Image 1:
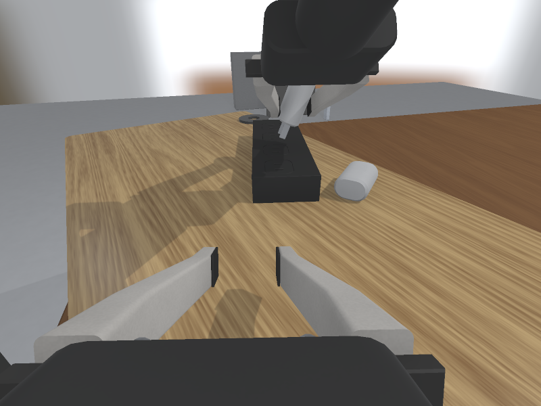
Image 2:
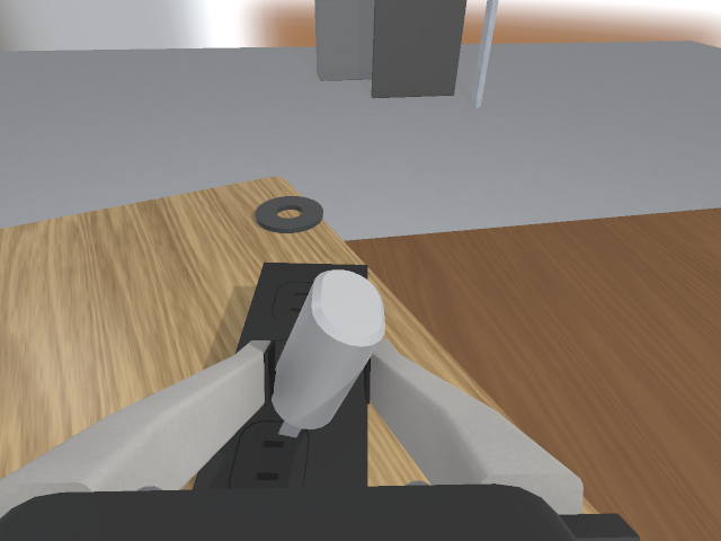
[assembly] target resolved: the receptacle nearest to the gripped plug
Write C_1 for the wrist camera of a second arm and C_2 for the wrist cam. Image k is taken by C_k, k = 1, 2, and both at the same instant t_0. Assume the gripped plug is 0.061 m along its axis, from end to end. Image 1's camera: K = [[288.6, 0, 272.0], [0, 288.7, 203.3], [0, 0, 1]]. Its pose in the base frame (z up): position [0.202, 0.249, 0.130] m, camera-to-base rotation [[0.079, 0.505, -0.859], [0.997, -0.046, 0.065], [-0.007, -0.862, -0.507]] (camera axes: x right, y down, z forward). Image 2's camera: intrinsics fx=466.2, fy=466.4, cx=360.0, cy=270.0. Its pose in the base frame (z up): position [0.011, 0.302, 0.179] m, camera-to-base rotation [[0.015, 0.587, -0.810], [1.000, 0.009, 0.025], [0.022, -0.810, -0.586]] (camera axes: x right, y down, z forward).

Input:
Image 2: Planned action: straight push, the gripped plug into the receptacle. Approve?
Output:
Not yet. Tilt the gripped plug's tail end 19.9° to the left and 7.1° away from the viewer, pivoting on its tip. Twist it 2.6° clockwise, as seen from its tail end. Shift the gripped plug 8 mm to the left and 7 mm toward the viewer. Then push it straight in.
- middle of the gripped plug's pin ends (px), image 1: (281, 136)
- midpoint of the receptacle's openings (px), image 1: (275, 149)
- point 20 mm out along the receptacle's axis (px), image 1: (275, 130)
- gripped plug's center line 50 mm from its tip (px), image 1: (300, 88)
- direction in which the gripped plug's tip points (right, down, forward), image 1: [-0.35, 0.80, 0.48]
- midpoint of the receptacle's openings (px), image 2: (270, 459)
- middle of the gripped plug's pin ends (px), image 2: (289, 418)
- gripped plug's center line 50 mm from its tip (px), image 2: (338, 325)
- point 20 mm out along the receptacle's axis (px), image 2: (265, 424)
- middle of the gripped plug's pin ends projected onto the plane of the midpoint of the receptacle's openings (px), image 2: (291, 438)
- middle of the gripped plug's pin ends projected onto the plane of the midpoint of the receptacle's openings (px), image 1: (281, 146)
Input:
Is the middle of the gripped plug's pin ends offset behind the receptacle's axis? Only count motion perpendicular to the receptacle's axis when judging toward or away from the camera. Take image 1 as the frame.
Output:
yes
